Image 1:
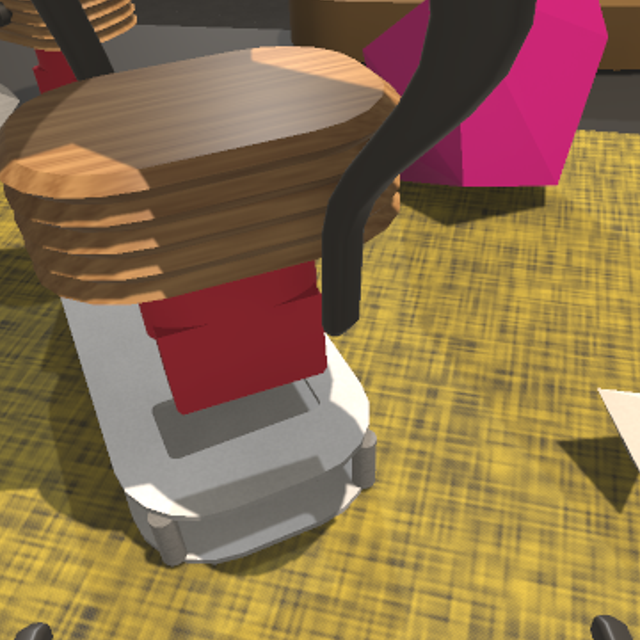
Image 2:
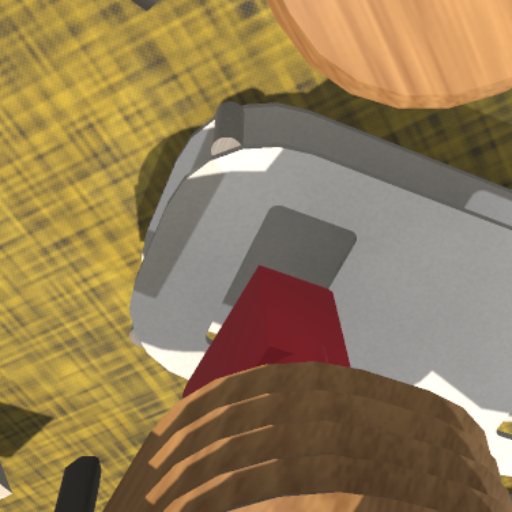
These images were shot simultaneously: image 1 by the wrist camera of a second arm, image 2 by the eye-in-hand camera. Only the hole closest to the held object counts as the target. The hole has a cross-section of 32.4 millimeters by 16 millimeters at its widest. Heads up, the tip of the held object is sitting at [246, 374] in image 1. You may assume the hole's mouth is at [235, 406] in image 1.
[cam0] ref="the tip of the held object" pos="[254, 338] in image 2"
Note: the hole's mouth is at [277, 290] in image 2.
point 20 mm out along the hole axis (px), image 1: [222, 334]
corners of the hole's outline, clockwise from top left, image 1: [149, 406], [293, 357], [323, 406], [170, 461]
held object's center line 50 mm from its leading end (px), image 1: [198, 118]
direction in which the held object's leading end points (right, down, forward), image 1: [0.07, 0.76, 0.65]
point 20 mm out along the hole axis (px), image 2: [279, 372]
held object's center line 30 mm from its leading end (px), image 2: [270, 500]
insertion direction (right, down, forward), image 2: [-0.01, -0.50, 0.86]
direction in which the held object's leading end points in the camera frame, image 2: [-0.09, -0.53, 0.84]
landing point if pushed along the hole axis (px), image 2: [255, 294]
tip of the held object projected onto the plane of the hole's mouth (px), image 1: [252, 413]
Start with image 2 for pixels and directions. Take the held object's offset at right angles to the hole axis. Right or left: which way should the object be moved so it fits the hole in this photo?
right
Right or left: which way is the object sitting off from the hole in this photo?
left
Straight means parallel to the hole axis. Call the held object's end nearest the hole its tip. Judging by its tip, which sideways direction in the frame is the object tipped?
Left
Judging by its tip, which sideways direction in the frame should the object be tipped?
Right
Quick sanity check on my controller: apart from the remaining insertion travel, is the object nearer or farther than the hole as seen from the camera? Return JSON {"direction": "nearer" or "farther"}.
{"direction": "farther"}
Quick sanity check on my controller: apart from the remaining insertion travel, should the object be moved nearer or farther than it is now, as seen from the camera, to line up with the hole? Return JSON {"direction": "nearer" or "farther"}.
{"direction": "nearer"}
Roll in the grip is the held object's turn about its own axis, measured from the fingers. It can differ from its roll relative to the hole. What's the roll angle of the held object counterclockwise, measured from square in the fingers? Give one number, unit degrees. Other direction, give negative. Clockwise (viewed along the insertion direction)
-28
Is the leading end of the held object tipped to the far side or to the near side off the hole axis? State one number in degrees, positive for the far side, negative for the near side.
-2
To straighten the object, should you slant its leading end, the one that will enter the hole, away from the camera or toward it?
away
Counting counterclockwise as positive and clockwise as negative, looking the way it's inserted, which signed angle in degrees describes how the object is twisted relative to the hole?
-4°
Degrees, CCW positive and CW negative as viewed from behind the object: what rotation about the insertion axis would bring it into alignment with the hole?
4°
